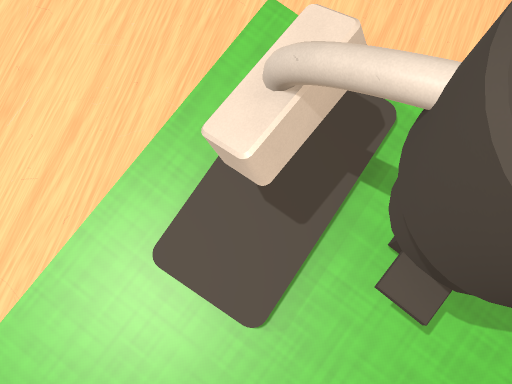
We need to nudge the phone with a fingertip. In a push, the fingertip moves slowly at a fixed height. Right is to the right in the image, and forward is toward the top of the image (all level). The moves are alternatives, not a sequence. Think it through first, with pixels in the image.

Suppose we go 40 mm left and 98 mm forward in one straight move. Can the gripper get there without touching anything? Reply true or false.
Path of the gripper's tip: (403, 243) to (323, 70)
Height above the table: 4 mm to 4 mm
After 39 mm, a finger hits the phone at (357, 178).
Answer: false

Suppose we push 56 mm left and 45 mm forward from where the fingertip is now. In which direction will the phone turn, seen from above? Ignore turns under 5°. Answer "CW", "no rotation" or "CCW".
Center of mass: (277, 184)
Path: (403, 243) to (297, 161)
Looking along the push, its line passes 17 mm right of the center of mass.
Pushing on the right turns it counterclockwise.
Answer: CCW

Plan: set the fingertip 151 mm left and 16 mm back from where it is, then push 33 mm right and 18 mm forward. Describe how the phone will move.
Center of mass: (277, 184)
Path: (118, 274) to (181, 239)
Looking along the push, its line passes 1 mm right of the center of mass.
That leaves almost no lever to turn it.
Answer: It slides along with almost no turn.

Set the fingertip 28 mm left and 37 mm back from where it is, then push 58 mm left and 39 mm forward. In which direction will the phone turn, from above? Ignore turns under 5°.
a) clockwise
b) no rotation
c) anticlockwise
Center of mass: (277, 184)
Path: (352, 315) to (240, 239)
Looking along the push, its line passes 36 mm left of the center of mass.
Pushing on the left turns it clockwise.
Answer: a
